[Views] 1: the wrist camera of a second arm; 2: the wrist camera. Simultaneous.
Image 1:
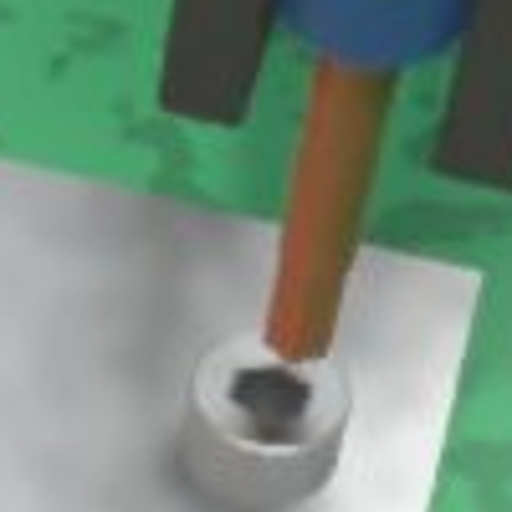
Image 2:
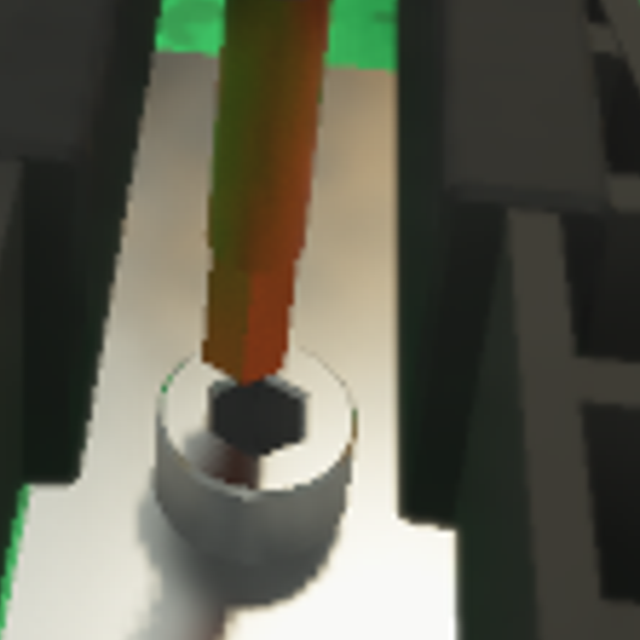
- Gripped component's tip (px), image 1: (297, 340)
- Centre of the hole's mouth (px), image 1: (270, 389)
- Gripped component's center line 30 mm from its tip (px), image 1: (361, 51)
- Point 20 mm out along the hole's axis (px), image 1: (311, 210)
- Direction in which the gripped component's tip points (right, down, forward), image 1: [-0.04, 0.61, 0.79]
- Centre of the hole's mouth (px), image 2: (257, 411)
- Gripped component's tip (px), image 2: (244, 351)
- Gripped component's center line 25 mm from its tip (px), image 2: (273, 46)
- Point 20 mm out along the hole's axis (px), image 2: (278, 185)
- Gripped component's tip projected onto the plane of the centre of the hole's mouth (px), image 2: (239, 413)
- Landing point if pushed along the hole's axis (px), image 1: (285, 390)
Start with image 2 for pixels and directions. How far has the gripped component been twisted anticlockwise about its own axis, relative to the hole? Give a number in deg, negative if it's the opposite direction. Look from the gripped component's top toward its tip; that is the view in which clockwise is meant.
0
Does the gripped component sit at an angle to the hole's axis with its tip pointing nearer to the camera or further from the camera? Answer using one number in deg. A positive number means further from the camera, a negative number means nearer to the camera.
0
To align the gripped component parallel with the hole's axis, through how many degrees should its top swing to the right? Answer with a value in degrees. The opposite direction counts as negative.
0
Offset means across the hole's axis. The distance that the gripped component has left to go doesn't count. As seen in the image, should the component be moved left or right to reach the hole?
Right
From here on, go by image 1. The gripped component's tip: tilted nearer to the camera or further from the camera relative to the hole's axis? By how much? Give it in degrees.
0°
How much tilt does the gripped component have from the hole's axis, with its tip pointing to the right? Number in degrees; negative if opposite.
0
